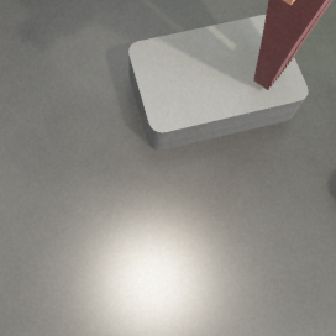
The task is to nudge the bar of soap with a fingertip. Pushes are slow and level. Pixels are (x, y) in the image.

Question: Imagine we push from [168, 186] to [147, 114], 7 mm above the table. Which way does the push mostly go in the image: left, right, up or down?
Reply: up

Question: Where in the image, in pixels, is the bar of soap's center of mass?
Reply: [213, 81]

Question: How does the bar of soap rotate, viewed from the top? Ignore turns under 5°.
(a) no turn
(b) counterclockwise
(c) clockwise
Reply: c
